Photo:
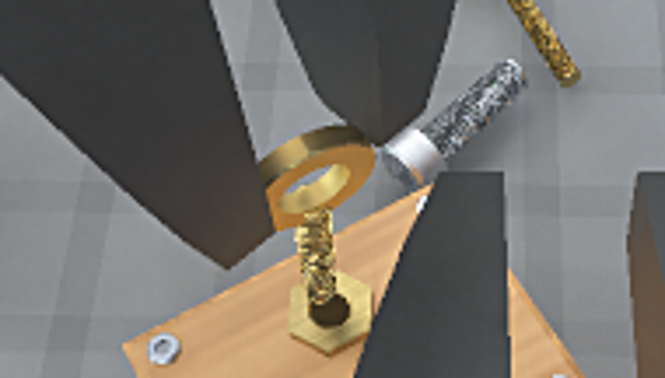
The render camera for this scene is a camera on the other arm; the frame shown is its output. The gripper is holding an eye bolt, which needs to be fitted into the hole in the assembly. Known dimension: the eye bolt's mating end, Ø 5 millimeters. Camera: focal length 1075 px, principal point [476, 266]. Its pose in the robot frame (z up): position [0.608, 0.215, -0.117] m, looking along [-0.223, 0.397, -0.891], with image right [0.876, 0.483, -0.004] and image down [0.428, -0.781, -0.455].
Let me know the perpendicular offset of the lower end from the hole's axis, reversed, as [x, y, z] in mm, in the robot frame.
[1.5, -0.5, 0.0]
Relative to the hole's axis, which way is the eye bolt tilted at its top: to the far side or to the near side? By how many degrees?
7° to the near side
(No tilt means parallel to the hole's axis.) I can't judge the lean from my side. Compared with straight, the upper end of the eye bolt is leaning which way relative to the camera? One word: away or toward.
toward
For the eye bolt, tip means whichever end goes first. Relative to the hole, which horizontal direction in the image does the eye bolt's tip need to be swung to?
Right
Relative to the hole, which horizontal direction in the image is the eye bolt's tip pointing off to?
Left
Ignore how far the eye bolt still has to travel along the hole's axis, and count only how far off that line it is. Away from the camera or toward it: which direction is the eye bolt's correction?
Toward the camera.
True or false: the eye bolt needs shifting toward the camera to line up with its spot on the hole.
True
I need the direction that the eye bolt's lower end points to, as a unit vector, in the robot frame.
[-0.13, 0.03, -0.99]
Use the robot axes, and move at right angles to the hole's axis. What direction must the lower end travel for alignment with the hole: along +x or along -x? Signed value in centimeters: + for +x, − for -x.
0.15
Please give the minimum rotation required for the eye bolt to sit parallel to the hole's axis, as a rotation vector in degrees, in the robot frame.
[-2, -8, 0]
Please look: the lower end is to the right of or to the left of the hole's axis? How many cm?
0.06 cm left
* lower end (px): [320, 290]
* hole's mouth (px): [329, 308]
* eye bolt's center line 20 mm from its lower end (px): [314, 238]
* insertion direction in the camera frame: [0.00, 0.45, 0.89]
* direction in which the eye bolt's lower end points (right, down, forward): [-0.10, 0.37, 0.92]
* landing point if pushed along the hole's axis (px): [323, 302]
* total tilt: 8°
